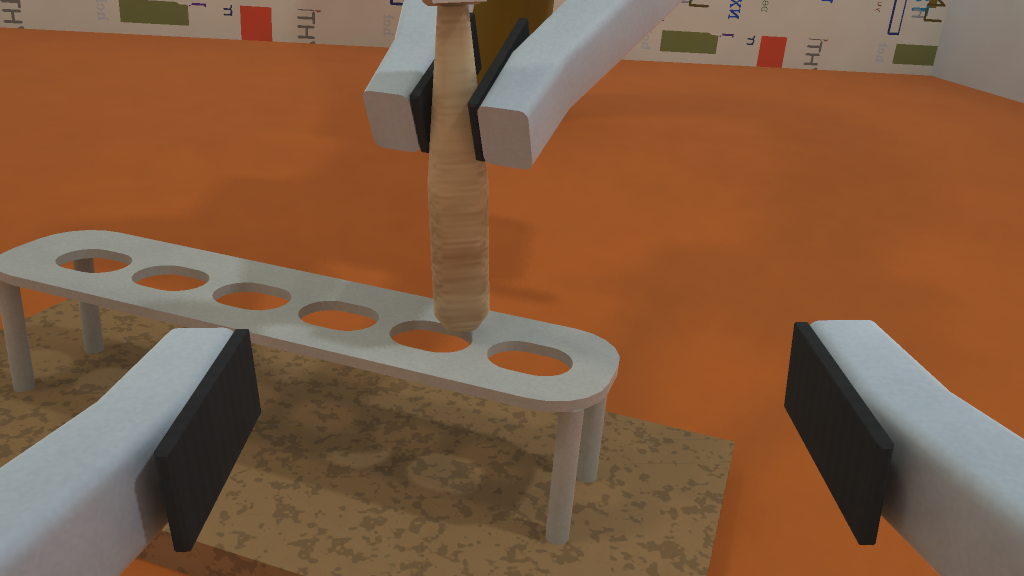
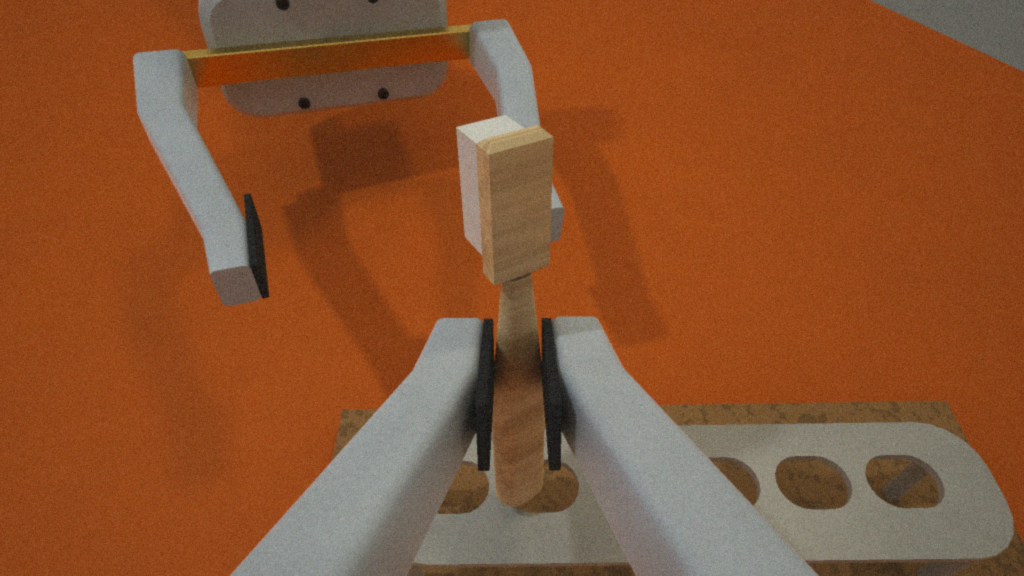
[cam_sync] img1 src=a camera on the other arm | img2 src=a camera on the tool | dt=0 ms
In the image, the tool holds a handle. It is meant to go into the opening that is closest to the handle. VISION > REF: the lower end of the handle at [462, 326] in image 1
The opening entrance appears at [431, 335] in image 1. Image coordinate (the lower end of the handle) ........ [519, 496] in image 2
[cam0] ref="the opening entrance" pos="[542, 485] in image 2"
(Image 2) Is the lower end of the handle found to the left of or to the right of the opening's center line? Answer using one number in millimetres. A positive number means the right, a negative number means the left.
-6
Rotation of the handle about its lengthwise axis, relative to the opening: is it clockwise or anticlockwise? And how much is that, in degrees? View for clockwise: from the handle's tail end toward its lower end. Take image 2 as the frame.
Anticlockwise, 30°
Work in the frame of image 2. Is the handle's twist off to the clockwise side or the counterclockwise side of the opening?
counterclockwise
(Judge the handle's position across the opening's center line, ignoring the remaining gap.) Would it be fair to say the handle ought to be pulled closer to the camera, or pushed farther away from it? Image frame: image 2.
pushed
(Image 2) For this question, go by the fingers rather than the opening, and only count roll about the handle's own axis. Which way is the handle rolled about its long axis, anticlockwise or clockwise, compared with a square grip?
Anticlockwise
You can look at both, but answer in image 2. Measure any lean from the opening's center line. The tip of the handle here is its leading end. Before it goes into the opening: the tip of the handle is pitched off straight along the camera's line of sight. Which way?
Toward the lens
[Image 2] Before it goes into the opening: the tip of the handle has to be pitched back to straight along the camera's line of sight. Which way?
Away from the lens
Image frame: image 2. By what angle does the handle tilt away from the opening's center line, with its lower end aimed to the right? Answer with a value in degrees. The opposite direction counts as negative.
0
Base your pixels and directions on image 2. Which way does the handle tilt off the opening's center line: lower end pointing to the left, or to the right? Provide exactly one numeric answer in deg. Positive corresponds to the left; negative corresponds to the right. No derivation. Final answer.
0
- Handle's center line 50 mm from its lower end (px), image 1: [455, 110]
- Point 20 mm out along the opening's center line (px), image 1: [434, 251]
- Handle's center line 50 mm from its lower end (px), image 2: [517, 354]
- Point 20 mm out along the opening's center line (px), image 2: [543, 450]
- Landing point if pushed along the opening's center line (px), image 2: [519, 499]
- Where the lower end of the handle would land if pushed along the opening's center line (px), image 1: [461, 335]
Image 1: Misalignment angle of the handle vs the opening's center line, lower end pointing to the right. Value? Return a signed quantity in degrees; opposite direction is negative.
4
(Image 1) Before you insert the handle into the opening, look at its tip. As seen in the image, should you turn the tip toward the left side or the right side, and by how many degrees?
The left side, 4 degrees
